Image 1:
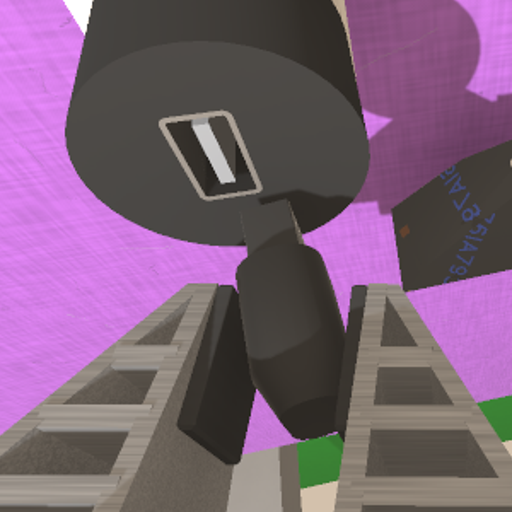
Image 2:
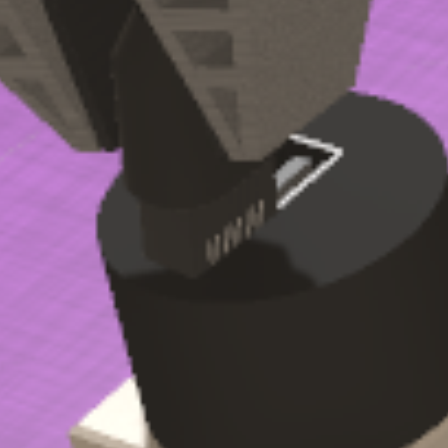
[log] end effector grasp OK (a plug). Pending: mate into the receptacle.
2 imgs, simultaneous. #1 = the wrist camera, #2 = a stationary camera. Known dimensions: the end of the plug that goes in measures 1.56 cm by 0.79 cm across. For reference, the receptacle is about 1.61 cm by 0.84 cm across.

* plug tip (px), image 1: (276, 233)
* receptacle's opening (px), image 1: (215, 159)
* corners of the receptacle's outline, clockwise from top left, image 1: (164, 123), (225, 114), (257, 189), (206, 197)
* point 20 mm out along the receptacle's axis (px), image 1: (214, 265)
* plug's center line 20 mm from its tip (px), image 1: (297, 326)
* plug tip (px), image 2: (211, 235)
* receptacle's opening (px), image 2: (269, 180)
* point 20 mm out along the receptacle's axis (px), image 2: (237, 49)
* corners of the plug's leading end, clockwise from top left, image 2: (143, 258), (228, 191), (279, 213), (194, 281)
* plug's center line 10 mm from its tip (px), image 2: (206, 169)
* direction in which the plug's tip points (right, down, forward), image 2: [-0.03, 0.86, 0.51]
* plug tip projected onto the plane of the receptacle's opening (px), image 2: (218, 262)
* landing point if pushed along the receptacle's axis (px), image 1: (275, 215)
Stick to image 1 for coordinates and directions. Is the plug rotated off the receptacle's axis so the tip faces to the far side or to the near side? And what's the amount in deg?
5 degrees to the far side
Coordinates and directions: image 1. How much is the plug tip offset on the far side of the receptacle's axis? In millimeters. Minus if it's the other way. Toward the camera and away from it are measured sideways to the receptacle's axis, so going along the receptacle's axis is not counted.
13.7
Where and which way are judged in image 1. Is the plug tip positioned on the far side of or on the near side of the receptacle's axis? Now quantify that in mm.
13.7 mm to the far side
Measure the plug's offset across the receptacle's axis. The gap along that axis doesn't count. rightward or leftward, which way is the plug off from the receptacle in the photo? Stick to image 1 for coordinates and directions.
rightward
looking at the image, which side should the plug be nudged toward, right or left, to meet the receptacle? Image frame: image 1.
left
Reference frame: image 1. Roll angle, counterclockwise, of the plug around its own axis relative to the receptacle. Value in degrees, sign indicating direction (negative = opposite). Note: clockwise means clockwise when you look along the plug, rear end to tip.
1
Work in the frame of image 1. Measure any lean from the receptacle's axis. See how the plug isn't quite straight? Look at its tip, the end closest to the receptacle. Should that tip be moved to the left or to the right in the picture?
Right
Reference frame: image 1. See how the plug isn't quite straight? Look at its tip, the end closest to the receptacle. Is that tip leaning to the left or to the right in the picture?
Left
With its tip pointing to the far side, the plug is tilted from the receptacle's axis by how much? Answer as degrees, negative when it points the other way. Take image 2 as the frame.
3
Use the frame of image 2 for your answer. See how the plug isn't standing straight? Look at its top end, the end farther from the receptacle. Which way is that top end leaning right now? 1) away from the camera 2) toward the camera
2
